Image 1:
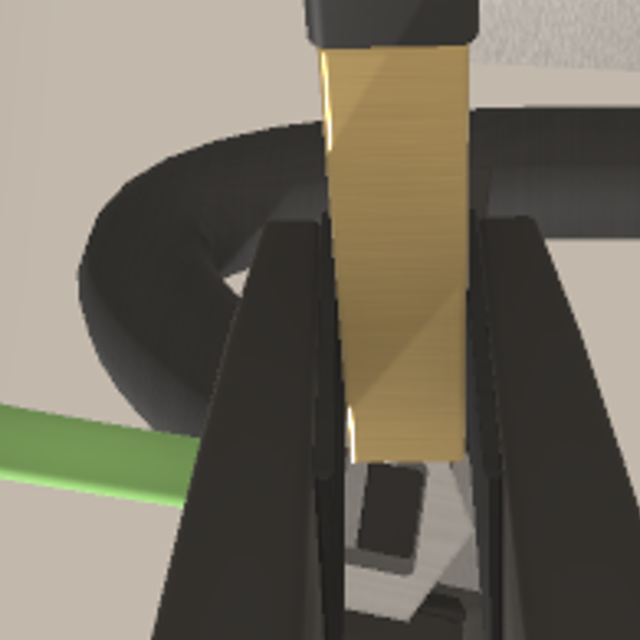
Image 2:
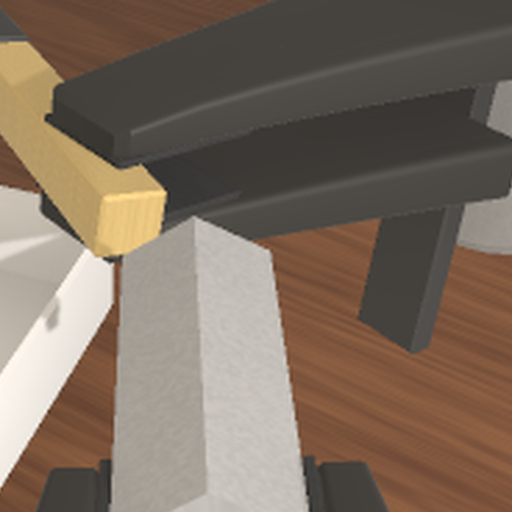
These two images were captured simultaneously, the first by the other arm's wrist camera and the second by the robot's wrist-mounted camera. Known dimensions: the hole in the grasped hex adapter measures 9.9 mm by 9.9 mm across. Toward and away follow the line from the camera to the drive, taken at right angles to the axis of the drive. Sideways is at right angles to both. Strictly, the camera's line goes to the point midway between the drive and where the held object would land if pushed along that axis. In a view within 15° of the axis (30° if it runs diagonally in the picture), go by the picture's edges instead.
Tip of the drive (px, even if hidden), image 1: (405,411)
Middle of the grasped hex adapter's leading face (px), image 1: (369,509)
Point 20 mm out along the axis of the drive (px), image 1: (409,522)
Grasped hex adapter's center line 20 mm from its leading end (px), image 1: (373,508)
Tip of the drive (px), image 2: (132,226)
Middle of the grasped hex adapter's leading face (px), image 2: (197,288)
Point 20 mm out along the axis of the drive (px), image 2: (201,309)
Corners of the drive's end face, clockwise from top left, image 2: (107,201), (164,195), (155,249), (99,256)
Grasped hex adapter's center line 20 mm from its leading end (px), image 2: (202,390)
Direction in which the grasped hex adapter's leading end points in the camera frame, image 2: [0.07, -0.39, 0.92]
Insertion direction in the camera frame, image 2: [-0.37, -0.40, 0.84]
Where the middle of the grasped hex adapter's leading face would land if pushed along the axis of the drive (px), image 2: (124,202)
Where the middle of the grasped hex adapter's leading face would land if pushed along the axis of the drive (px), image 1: (361,393)
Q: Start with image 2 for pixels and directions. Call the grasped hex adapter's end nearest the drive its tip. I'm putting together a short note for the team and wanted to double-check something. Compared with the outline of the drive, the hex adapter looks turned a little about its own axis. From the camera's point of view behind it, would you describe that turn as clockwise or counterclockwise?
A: Counterclockwise
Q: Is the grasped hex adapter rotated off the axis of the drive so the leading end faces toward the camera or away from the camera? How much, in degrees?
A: 18 degrees away
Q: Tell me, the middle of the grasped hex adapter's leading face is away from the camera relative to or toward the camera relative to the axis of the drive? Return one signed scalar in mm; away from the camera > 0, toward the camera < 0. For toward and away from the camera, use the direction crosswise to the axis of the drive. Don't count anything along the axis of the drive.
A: -3.9
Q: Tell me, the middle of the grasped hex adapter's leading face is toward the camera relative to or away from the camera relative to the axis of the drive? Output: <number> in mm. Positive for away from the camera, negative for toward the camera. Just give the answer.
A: -3.9
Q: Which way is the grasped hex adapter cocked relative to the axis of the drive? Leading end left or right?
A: Right
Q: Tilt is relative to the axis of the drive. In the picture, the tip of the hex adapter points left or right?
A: right
